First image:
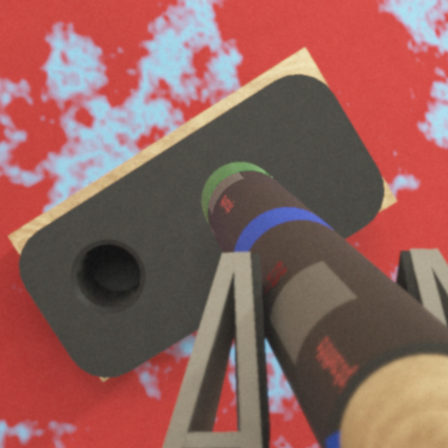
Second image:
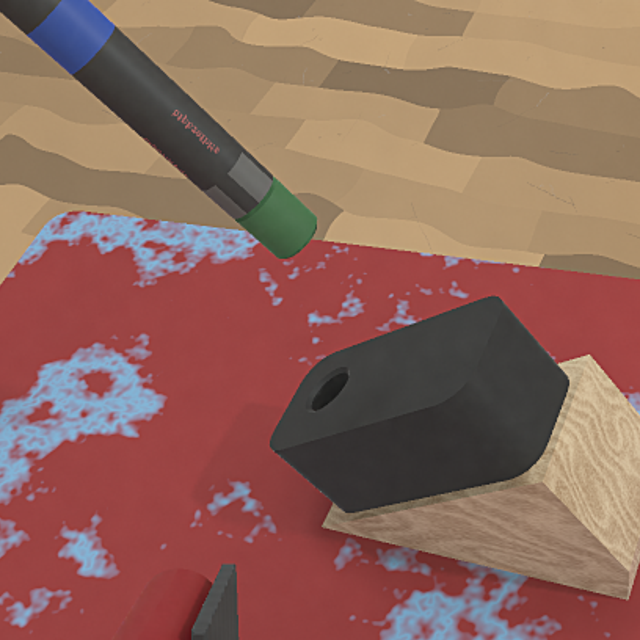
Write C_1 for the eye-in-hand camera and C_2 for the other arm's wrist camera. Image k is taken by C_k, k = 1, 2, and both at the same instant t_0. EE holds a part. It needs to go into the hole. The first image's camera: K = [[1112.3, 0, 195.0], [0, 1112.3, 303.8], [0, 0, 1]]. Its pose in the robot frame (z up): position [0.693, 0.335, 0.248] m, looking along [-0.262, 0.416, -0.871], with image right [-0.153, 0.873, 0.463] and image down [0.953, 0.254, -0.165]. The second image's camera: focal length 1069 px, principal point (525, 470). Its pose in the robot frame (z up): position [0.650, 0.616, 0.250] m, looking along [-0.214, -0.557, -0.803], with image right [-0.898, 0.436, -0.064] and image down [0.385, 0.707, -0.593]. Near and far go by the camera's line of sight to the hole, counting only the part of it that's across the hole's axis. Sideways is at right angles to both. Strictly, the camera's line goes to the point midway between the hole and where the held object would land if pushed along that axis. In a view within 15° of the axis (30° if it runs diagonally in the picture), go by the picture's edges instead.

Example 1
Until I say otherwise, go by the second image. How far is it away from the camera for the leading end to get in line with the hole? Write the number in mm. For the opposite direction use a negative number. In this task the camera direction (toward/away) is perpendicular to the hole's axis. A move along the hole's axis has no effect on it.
24

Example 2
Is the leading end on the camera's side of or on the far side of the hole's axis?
Camera's side

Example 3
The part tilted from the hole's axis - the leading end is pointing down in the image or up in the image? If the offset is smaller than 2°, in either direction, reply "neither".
Up

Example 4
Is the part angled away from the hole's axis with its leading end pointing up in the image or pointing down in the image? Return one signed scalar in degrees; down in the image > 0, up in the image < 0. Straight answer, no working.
-4

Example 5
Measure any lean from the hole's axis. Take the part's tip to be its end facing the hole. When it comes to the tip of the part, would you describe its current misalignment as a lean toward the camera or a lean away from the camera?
Away

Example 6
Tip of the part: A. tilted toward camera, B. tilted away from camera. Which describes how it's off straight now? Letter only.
B
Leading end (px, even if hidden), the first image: (238, 199)
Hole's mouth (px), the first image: (108, 276)
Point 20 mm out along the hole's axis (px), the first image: (98, 290)
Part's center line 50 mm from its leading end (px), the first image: (278, 250)
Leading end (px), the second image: (299, 239)
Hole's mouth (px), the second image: (327, 389)
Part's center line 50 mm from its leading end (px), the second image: (121, 76)
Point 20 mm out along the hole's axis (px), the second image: (274, 339)
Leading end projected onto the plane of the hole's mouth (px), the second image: (412, 356)
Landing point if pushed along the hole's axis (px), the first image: (234, 187)
